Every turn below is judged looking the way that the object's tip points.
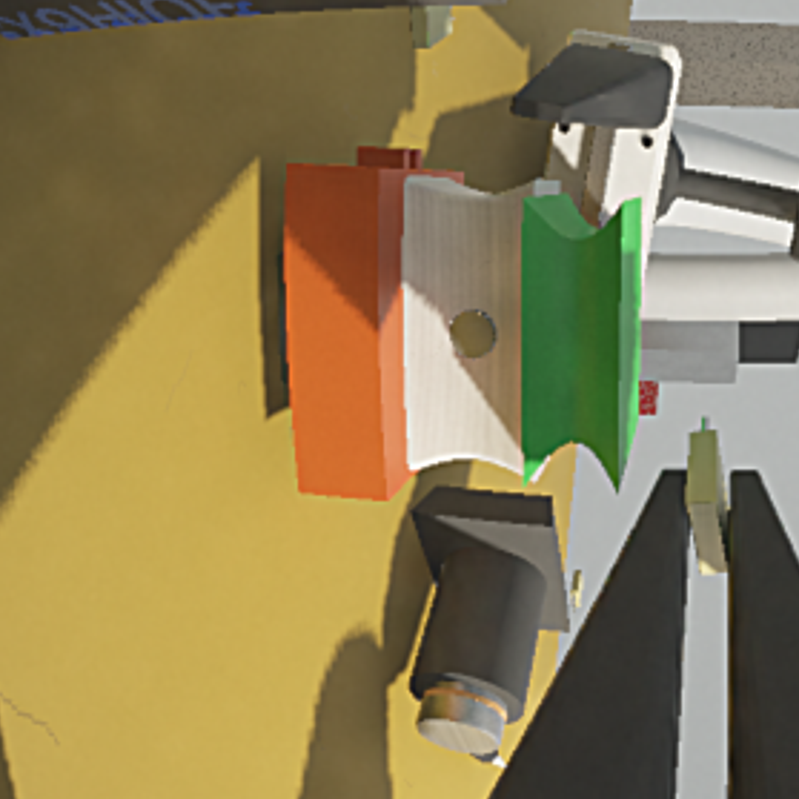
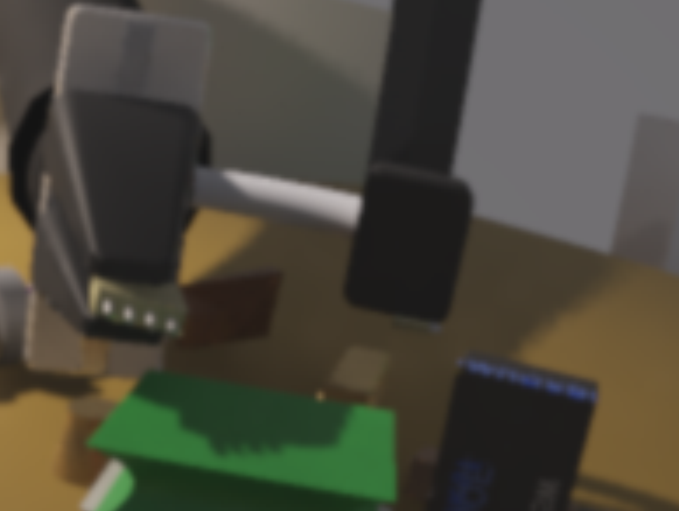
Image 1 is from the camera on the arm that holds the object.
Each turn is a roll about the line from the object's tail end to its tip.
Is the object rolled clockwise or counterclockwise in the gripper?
Counterclockwise
